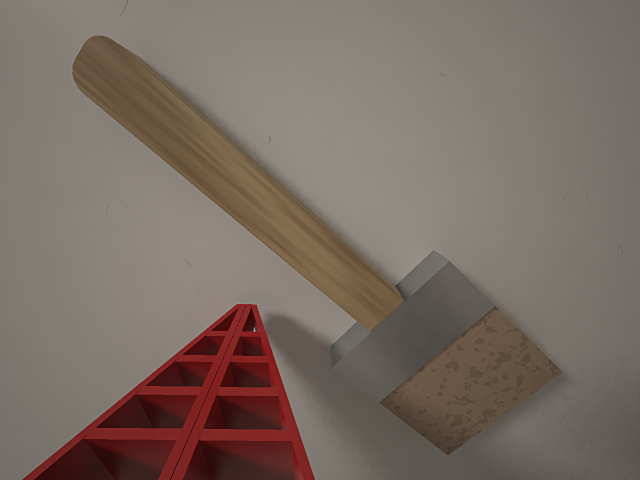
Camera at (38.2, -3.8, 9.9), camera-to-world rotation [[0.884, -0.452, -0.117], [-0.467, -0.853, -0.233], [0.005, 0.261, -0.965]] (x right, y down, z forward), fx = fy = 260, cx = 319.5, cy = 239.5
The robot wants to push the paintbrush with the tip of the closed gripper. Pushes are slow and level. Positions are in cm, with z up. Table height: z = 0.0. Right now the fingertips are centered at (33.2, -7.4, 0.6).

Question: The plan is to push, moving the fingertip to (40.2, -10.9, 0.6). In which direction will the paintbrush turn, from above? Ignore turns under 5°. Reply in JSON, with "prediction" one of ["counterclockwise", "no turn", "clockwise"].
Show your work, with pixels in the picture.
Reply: The push goes from (248, 314) to (445, 308).
In the picture, it goes mostly right.
The center of mass is at (380, 305).
The push's line passes through the center of mass.
Pushing right, through the center of mass, slides it with almost no turn.
Answer: {"prediction": "no turn"}
